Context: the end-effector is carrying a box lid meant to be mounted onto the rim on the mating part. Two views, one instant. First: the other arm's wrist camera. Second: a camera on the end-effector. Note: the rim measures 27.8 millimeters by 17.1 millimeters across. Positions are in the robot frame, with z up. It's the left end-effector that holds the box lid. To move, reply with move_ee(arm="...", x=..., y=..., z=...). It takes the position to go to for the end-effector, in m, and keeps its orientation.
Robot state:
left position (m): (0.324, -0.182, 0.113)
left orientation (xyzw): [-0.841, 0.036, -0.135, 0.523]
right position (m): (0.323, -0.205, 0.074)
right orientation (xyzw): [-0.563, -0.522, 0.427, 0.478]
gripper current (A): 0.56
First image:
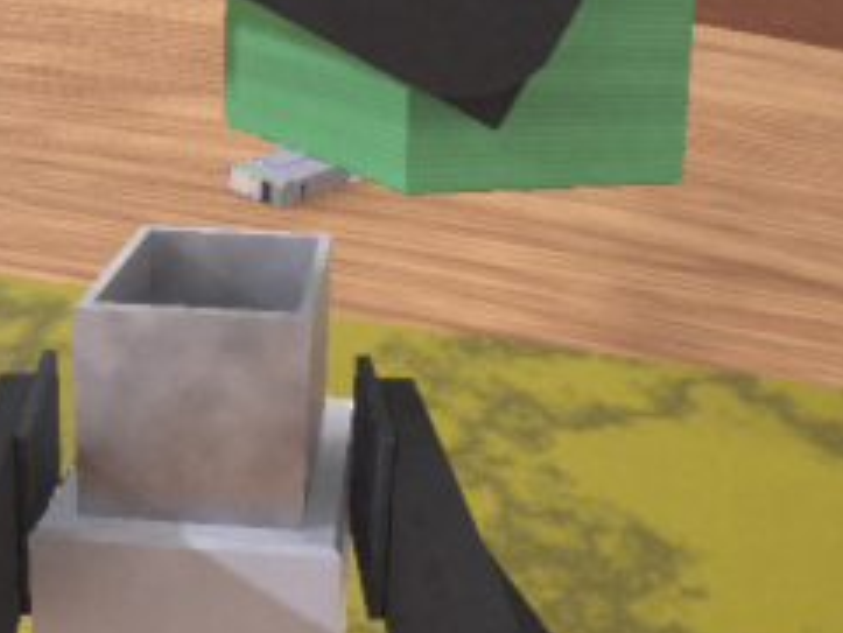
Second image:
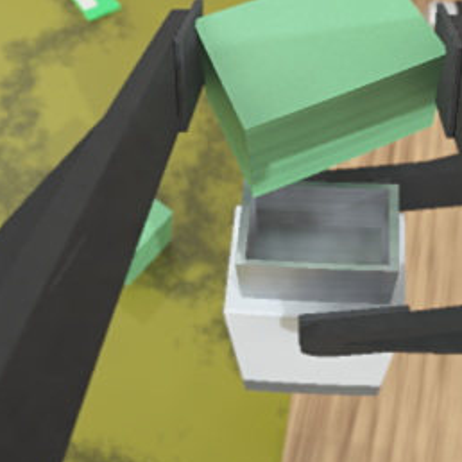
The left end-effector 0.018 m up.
move_ee(arm="left", x=0.324, y=-0.182, z=0.131)
